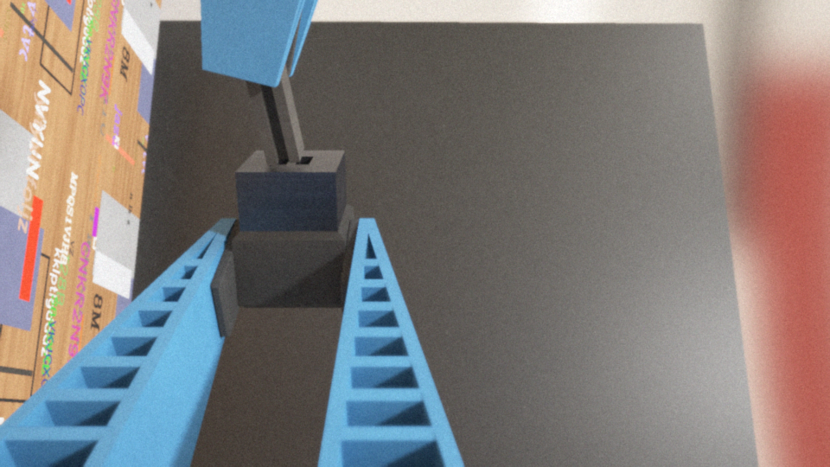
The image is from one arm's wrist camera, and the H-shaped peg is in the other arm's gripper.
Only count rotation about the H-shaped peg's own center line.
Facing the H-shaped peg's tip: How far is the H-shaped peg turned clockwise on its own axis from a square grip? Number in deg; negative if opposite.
-1
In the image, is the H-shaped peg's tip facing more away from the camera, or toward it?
Away
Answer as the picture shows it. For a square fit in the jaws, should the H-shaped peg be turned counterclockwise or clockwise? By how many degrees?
1° counterclockwise
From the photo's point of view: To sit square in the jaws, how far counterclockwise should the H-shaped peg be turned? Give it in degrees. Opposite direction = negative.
1
